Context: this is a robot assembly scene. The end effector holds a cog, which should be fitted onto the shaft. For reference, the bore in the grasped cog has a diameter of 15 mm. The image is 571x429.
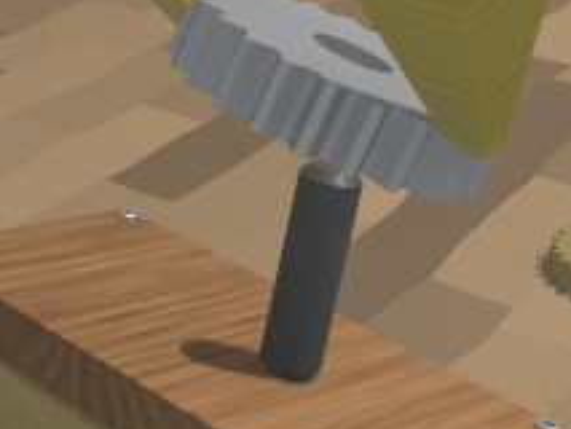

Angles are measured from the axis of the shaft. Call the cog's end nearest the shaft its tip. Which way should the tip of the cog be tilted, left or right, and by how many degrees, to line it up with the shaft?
Right, 12 degrees
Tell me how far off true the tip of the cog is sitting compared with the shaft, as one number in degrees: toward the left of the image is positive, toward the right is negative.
12°
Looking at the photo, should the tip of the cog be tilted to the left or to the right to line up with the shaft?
To the right.
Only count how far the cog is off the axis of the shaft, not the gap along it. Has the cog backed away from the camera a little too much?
No
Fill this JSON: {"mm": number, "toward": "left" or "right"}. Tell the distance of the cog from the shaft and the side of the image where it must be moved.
{"mm": 4, "toward": "right"}
